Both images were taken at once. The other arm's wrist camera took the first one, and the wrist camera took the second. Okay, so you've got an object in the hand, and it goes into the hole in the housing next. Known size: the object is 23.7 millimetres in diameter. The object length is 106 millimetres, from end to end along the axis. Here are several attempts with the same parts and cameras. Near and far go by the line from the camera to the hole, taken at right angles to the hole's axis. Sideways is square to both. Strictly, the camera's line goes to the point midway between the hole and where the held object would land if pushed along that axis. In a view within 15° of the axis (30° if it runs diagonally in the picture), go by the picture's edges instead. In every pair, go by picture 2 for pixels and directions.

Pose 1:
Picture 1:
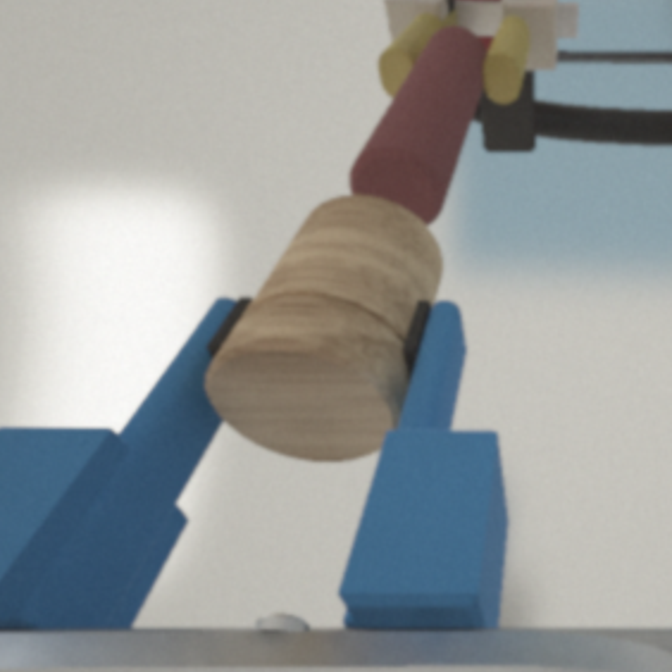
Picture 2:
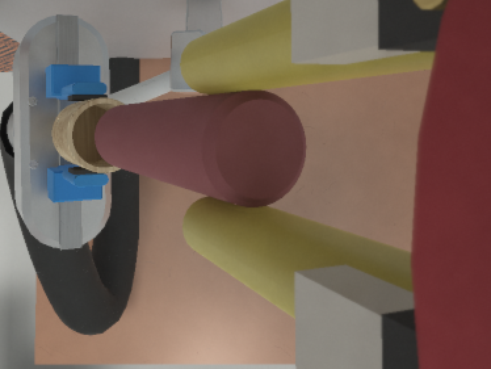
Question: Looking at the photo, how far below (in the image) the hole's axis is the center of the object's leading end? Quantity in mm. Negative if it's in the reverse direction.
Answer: -0.1
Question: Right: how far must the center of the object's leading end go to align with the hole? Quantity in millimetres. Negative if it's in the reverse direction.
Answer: -2.5
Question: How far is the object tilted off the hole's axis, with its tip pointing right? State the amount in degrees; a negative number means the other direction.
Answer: 0
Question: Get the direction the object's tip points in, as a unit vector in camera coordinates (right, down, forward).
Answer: [-0.41, 0.00, 0.91]

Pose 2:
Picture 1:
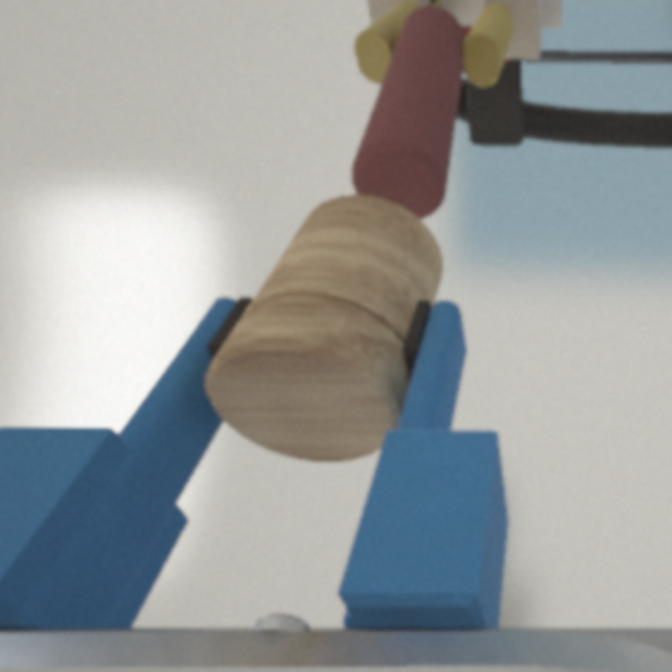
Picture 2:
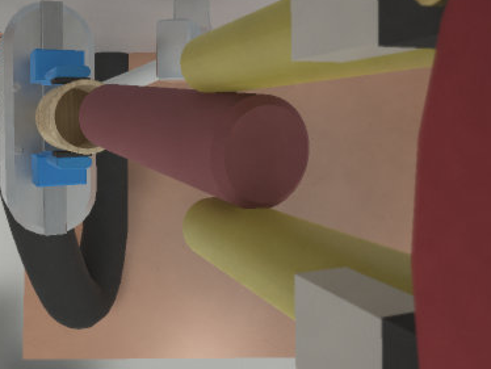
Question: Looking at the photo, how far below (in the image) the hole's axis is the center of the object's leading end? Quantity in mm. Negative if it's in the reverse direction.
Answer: 0.0
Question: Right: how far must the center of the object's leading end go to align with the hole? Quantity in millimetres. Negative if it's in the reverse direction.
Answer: -2.5
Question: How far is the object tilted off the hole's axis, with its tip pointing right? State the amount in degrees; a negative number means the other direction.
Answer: -3
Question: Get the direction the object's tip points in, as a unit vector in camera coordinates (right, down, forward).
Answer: [-0.47, -0.08, 0.88]

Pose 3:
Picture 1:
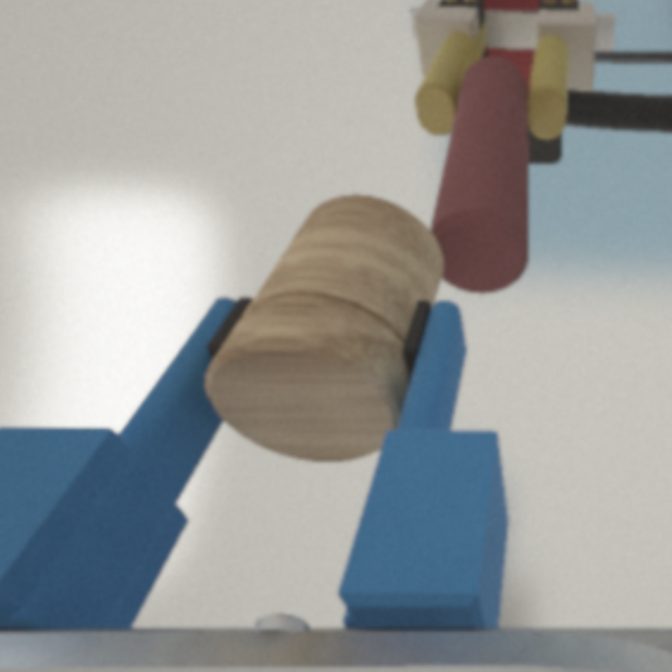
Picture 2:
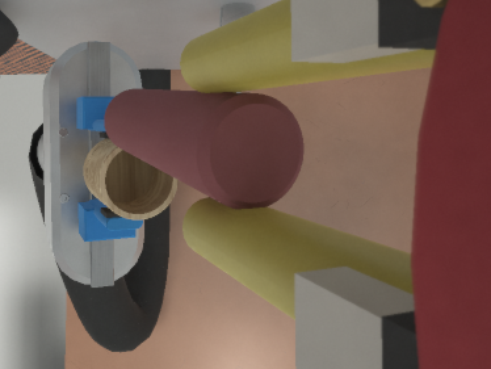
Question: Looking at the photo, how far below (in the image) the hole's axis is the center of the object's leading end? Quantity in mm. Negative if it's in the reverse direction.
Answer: -22.7
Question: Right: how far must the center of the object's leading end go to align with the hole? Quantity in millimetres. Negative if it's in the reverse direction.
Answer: 2.5
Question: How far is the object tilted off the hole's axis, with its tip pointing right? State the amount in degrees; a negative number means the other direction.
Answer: 0
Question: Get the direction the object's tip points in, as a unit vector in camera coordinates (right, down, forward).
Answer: [-0.37, -0.07, 0.93]

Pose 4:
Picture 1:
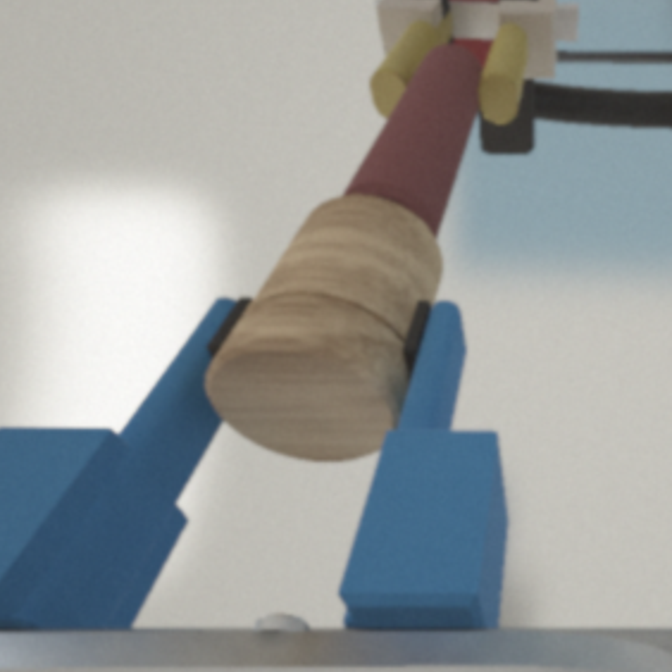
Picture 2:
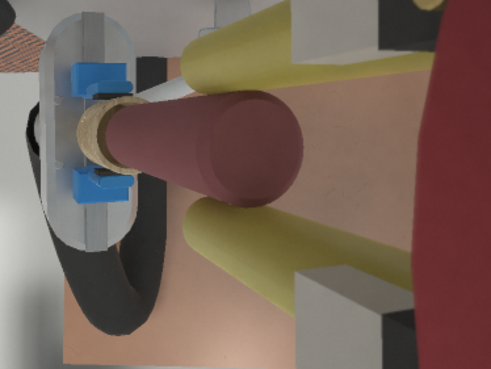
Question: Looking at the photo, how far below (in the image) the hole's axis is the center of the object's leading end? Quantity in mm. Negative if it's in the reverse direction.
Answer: 0.0
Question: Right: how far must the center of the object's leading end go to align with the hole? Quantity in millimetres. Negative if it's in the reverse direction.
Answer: 0.0
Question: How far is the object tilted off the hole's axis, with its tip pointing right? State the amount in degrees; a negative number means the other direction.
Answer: 0
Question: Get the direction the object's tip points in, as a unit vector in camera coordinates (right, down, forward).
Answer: [-0.36, 0.00, 0.93]

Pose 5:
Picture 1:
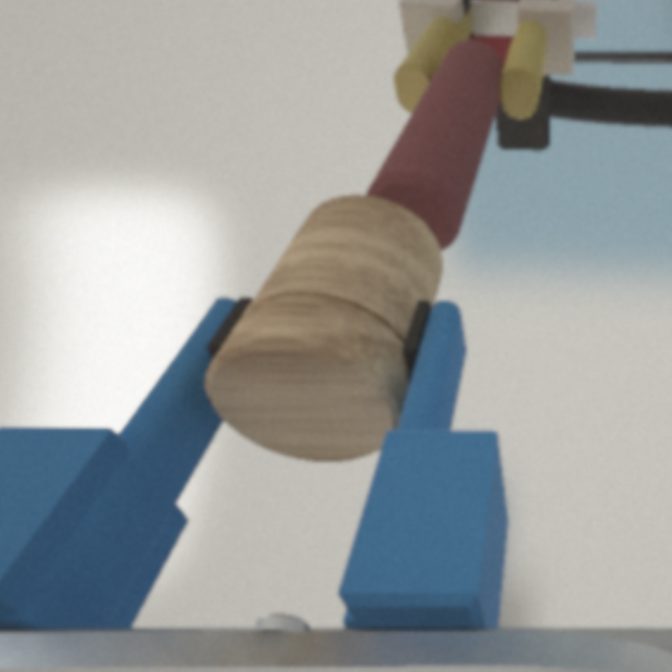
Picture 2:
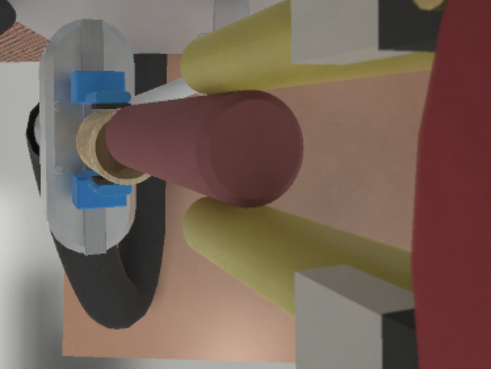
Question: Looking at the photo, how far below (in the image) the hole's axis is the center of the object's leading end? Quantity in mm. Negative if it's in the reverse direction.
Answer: -5.0
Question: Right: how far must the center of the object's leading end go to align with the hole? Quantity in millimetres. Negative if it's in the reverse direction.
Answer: 0.2
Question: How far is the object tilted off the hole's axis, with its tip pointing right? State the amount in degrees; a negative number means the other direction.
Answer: 0
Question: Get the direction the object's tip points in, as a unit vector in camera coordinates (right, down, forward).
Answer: [-0.36, 0.00, 0.93]

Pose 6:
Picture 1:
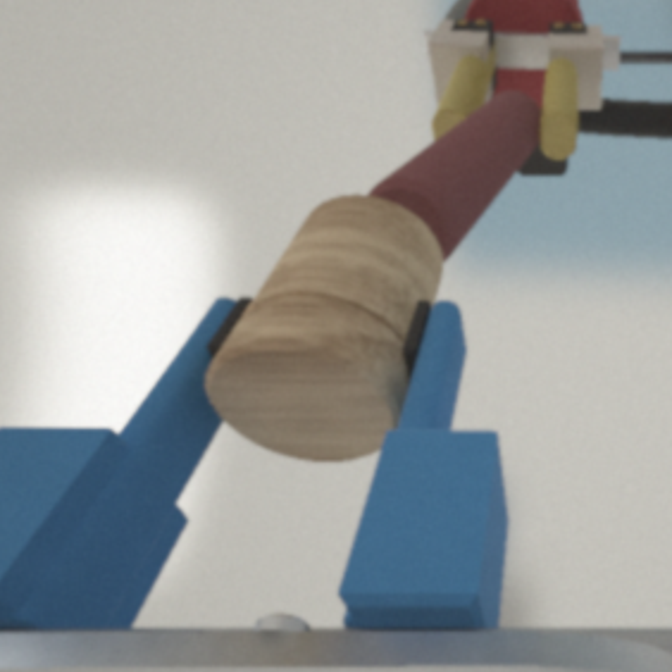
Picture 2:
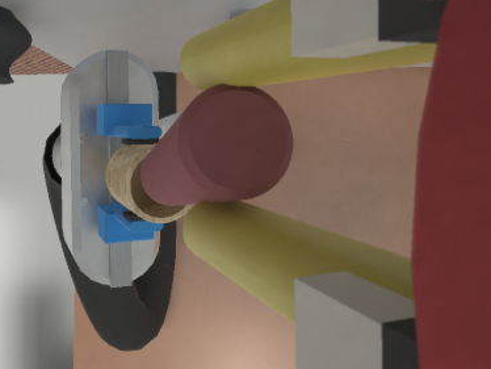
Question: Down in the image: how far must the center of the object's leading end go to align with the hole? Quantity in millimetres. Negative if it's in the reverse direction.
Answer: 4.8
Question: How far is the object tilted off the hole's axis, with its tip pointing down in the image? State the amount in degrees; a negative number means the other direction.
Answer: 5
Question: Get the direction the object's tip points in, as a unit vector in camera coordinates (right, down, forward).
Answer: [-0.21, 0.15, 0.97]
